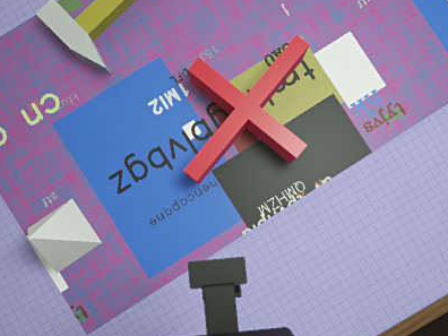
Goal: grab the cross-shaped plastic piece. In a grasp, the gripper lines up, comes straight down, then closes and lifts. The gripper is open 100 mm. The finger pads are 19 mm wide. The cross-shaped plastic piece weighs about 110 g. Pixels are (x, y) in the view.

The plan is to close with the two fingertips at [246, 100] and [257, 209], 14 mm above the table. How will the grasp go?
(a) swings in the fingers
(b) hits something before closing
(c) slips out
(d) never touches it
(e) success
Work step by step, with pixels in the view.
Way in: a finger hits the cross-shaped plastic piece at [235, 88].
Answer: b
